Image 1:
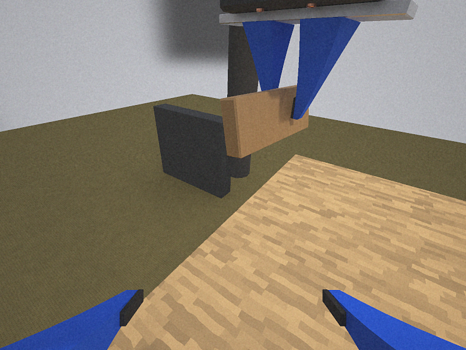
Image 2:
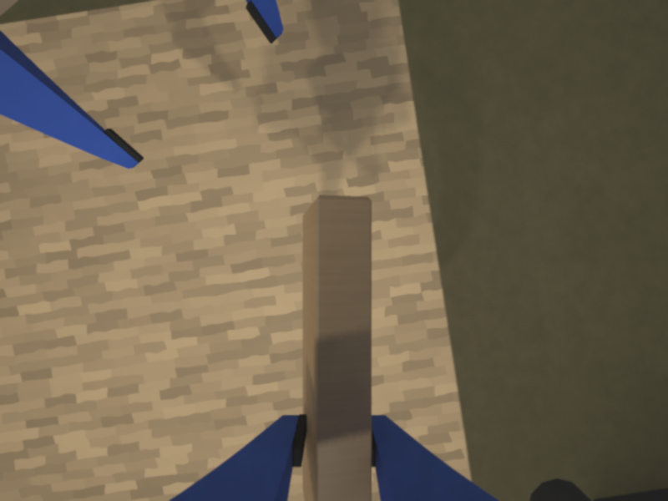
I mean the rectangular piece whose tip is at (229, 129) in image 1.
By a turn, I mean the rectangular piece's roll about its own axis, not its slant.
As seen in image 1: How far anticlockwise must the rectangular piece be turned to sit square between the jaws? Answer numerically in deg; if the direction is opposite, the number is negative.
-10.8

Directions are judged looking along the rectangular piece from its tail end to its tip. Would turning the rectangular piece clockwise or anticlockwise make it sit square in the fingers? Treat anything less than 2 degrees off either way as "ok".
Anticlockwise

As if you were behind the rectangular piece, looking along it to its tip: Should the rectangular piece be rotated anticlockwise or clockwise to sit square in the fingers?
Anticlockwise

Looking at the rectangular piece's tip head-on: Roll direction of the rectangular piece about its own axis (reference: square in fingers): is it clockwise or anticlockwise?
Anticlockwise
